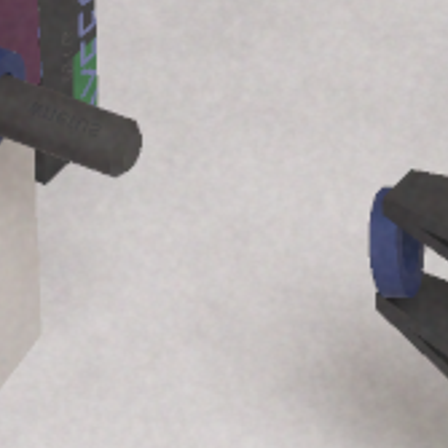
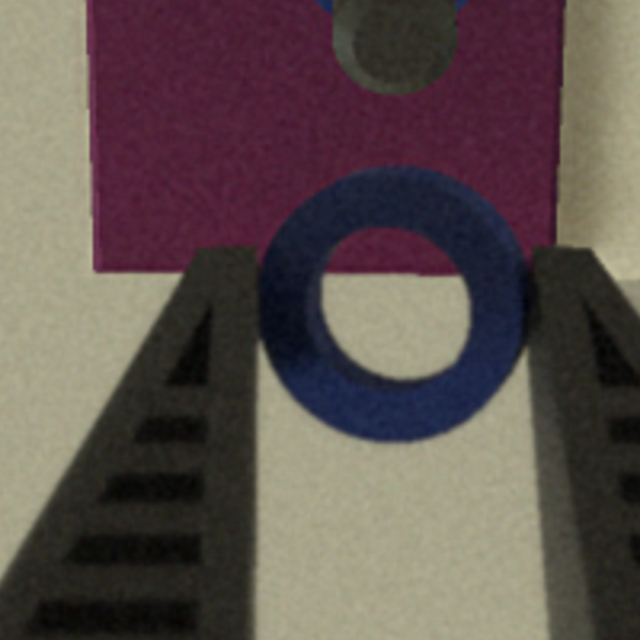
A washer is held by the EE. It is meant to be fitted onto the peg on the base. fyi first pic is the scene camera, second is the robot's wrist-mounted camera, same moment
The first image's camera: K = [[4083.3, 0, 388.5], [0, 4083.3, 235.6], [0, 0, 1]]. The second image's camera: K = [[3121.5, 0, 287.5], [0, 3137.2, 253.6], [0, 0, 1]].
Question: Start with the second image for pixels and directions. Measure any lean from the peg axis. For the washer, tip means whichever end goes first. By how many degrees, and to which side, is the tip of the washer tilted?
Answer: 12.6° to the right
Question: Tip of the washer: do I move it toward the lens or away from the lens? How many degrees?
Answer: Toward the lens, 15.7°
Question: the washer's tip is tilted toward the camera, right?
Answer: no
